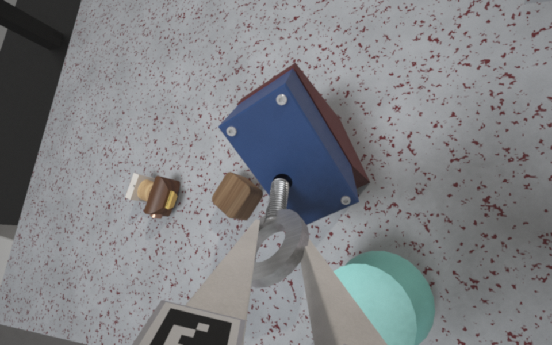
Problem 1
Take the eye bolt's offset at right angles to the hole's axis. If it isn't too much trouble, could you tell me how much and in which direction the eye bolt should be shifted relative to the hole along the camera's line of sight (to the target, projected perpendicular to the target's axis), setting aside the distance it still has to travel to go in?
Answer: 1.4 mm toward the camera
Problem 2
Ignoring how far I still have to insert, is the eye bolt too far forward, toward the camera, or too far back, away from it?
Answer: It's too far back.
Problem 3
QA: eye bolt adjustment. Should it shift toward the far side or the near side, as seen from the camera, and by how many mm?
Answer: Near side, 1.4 mm
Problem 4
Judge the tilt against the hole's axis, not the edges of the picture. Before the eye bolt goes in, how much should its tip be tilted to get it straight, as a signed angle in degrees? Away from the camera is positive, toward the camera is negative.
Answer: +10°
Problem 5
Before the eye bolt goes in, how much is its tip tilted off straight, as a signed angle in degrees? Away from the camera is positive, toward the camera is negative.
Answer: -10°
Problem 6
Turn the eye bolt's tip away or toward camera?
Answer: away
